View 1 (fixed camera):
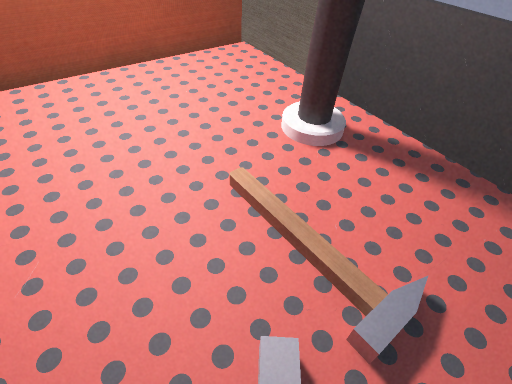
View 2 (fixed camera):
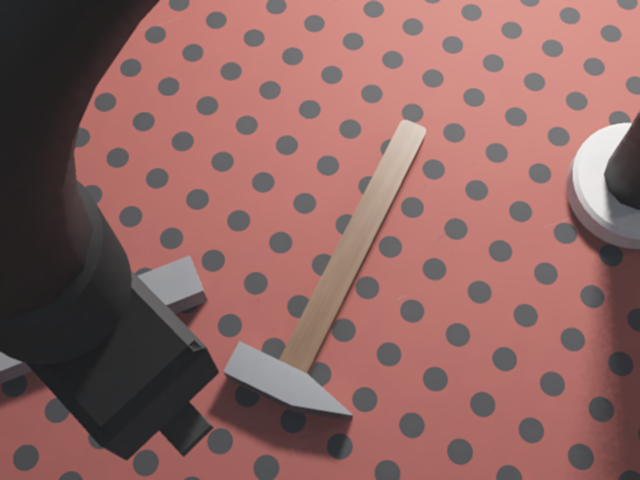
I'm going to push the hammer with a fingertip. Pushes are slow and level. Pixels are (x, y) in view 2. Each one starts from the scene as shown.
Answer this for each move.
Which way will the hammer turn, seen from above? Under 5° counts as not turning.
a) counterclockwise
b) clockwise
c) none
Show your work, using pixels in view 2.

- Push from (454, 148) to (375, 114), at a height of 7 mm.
Center of mass: (291, 363)
Looking along the push, its line passes 194 mm right of the center of mass.
Pushing on the right turns it counterclockwise.
Answer: a

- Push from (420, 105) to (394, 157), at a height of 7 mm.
Center of mass: (291, 363)
Looking along the push, its line passes 1 mm right of the center of mass.
That leaves almost no lever to turn it.
Answer: c

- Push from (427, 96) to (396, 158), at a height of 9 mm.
Center of mass: (291, 363)
Looking along the push, its line passes 1 mm left of the center of mass.
That leaves almost no lever to turn it.
Answer: c
